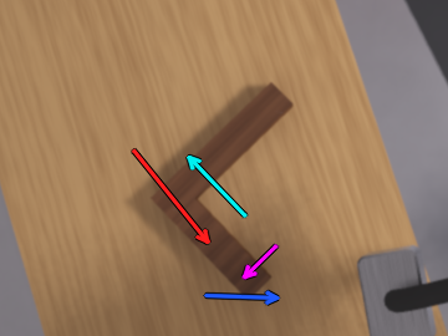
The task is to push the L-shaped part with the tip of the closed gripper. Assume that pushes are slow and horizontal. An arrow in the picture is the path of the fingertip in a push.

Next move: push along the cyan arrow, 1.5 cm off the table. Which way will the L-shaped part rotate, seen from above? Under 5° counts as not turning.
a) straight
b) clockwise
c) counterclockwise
a
